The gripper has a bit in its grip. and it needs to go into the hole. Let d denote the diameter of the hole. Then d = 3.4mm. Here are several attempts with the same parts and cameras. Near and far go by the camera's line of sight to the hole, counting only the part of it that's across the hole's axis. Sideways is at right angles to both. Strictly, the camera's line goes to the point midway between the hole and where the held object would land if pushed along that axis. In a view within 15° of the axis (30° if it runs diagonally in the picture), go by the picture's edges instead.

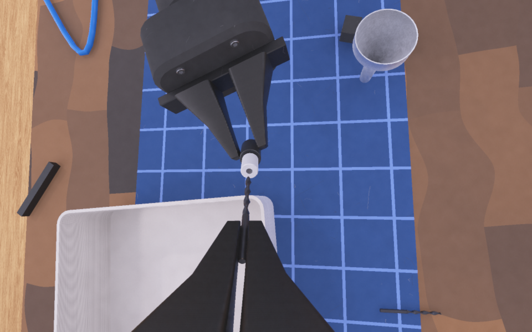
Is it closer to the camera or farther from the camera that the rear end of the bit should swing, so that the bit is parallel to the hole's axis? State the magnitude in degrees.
0 degrees
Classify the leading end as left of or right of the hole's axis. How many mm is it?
0.0 mm
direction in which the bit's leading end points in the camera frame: [-0.02, -0.52, 0.85]

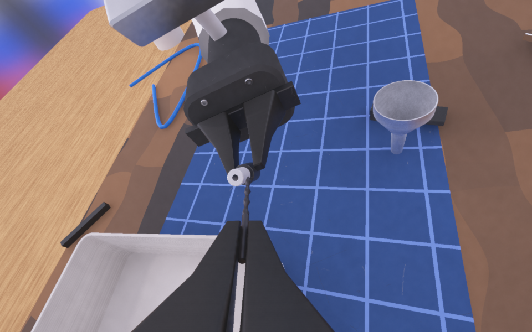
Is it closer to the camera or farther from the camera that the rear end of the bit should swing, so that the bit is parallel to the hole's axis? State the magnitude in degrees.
4 degrees farther
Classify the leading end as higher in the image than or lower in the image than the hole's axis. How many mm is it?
3.0 mm lower
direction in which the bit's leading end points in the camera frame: [-0.02, -0.52, 0.85]

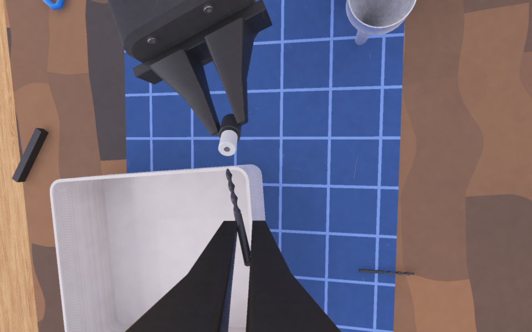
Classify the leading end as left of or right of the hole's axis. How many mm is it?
2.2 mm right
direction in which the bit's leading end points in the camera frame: [-0.26, -0.64, 0.73]
